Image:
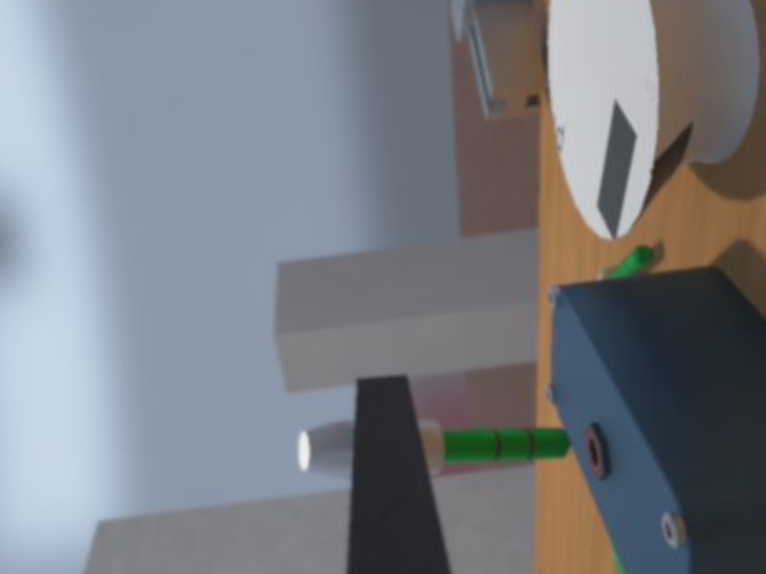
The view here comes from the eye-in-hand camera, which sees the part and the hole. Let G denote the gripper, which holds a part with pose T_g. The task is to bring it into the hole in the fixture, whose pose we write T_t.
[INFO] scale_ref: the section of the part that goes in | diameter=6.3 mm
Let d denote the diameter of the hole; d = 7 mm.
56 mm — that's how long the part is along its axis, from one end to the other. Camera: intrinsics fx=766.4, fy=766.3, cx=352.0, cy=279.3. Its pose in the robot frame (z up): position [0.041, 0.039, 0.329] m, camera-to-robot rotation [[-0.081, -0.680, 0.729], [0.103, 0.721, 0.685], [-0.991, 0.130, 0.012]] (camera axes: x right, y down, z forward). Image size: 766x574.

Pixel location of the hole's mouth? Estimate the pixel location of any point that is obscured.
[593, 452]
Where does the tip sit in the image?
[564, 442]
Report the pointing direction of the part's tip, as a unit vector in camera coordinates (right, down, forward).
[0.95, 0.04, 0.31]
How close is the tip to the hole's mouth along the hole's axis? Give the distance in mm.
13.2 mm
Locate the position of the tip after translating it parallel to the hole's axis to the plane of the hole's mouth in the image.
[627, 434]
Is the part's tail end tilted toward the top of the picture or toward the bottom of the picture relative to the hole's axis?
Up
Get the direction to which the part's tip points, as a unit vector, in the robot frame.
[0.12, 0.34, -0.93]
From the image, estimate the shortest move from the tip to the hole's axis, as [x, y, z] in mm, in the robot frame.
[13.2, 26.1, 0.0]
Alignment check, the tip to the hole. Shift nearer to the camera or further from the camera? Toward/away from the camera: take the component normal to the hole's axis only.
Further
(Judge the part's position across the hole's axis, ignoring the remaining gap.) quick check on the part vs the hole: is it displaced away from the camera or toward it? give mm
toward the camera, 29.1 mm
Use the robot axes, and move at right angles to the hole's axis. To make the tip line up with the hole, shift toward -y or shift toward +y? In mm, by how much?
26.1 mm +y
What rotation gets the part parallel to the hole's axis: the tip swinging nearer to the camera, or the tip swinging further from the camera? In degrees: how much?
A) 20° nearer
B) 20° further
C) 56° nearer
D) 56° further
A
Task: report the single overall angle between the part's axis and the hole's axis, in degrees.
21
